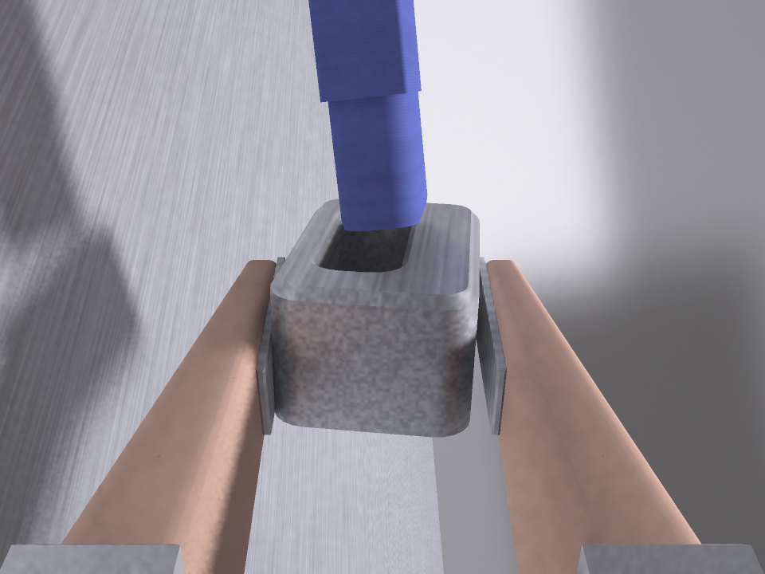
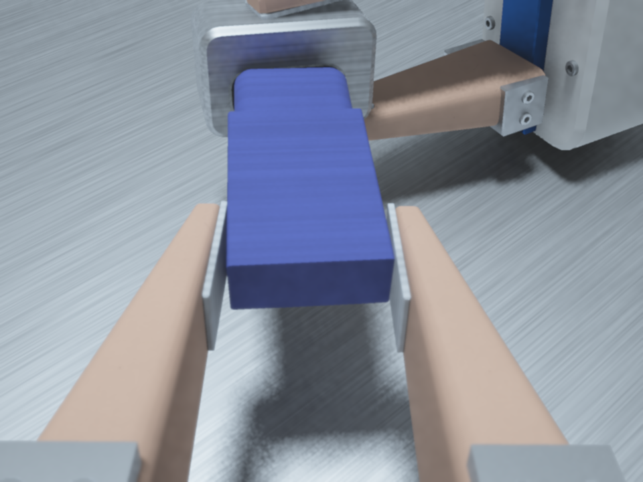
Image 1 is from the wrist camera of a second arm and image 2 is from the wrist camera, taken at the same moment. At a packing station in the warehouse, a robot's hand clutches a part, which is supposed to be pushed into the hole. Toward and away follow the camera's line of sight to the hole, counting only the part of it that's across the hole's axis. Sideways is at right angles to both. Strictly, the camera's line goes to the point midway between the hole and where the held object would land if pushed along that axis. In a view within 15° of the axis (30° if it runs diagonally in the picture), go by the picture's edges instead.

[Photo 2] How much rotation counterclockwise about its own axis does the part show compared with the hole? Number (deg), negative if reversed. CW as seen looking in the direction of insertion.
1
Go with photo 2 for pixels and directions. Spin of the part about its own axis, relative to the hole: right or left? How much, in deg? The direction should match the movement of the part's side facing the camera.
1° left
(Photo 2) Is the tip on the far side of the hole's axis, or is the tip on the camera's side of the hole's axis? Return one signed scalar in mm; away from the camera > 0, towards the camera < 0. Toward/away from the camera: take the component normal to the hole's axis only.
-3
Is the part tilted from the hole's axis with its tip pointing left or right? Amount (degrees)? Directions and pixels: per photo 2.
11° right
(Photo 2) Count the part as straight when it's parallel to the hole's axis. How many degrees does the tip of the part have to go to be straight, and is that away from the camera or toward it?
4°, away from the camera
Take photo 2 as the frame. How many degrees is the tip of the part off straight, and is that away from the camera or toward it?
4°, toward the camera
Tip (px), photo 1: (388, 215)
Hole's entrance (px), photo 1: (367, 236)
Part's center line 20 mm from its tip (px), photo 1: (376, 98)
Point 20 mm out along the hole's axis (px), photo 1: (369, 123)
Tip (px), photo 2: (290, 88)
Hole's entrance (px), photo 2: (288, 93)
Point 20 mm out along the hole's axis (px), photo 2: (304, 126)
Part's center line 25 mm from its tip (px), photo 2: (296, 143)
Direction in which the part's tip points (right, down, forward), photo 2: [-0.09, -0.71, 0.70]
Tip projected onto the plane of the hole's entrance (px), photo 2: (287, 82)
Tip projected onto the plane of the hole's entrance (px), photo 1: (387, 237)
